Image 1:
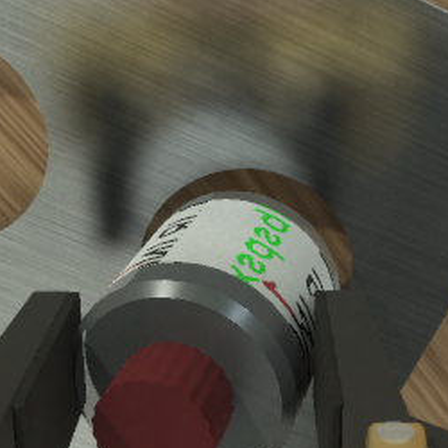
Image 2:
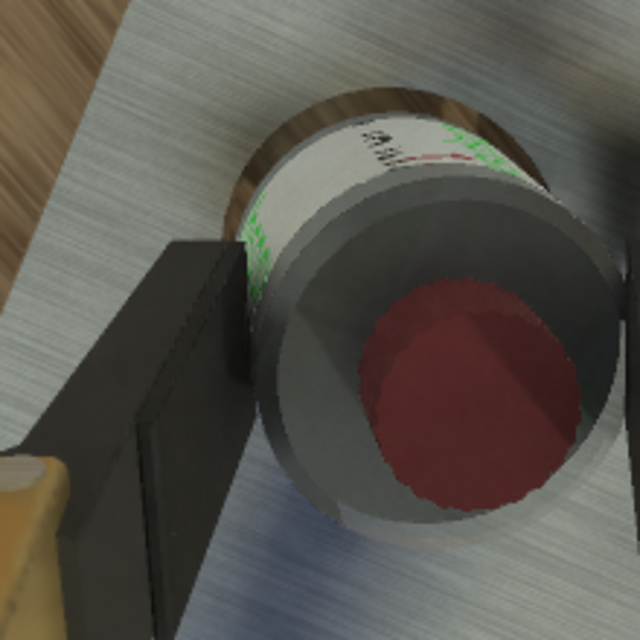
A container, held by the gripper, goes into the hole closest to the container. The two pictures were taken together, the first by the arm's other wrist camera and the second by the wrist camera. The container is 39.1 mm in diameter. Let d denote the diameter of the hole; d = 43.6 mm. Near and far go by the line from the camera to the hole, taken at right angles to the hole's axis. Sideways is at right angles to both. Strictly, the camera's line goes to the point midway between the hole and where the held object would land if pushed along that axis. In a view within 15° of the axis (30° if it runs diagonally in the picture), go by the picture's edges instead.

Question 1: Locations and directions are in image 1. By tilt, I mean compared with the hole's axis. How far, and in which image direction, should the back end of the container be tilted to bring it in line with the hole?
14° to the right

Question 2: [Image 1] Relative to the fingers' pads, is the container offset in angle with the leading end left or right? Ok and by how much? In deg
right, 14 deg
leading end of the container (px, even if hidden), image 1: (244, 278)
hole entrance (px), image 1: (245, 269)
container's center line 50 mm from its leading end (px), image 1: (164, 414)
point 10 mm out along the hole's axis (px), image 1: (245, 291)
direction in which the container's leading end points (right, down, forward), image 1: [0.23, -0.40, 0.89]
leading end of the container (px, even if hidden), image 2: (390, 264)
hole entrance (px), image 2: (392, 256)
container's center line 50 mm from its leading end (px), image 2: (467, 392)
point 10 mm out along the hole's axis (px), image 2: (385, 277)
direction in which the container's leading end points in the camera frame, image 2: [-0.24, -0.19, 0.95]
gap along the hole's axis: 4.3 mm
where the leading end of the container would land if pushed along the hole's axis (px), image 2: (393, 256)
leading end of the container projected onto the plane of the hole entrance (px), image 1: (245, 269)
